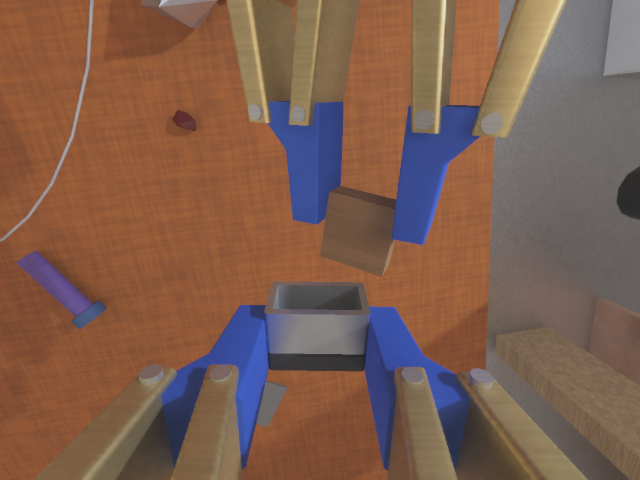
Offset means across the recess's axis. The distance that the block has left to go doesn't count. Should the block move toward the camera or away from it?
toward

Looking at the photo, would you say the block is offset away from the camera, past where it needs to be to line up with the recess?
Yes

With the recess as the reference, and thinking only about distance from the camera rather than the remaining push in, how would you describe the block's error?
Further from the camera than the target

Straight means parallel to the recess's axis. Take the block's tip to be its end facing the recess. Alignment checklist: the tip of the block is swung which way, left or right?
left

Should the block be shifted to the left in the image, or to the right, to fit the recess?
It should be shifted to the left.

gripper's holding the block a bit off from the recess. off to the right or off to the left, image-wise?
to the right

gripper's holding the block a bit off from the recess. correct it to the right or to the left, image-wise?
to the left

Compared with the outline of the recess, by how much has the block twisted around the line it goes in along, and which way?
Clockwise, 25°.

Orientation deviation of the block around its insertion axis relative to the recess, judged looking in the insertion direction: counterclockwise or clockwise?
clockwise

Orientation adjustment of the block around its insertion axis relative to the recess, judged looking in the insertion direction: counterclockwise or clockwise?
counterclockwise
